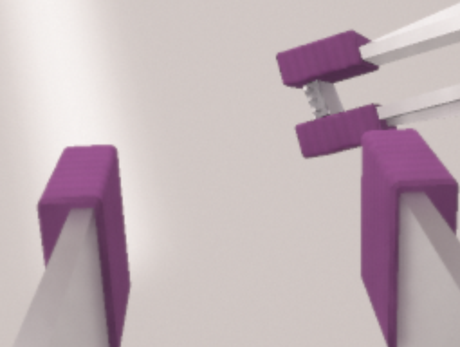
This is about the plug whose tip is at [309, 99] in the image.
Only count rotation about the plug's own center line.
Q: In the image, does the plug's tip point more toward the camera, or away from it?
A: Toward
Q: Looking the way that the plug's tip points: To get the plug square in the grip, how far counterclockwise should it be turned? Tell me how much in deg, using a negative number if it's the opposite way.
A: 6
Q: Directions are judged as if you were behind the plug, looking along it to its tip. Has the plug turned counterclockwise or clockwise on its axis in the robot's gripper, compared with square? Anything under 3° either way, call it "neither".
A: Clockwise
